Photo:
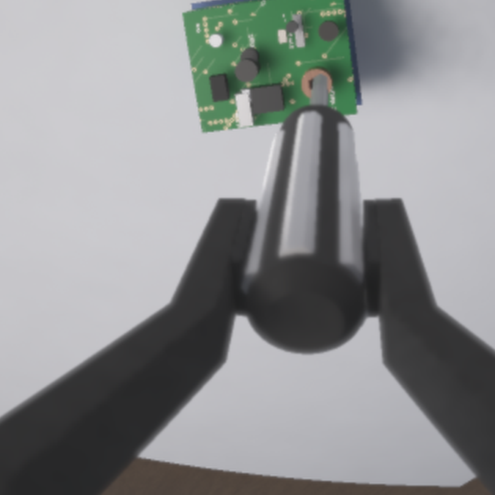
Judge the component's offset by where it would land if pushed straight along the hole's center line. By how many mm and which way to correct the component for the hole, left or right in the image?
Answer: 2.0 mm left
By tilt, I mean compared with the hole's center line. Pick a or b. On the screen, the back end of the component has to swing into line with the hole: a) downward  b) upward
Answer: b
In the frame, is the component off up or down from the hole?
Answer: up
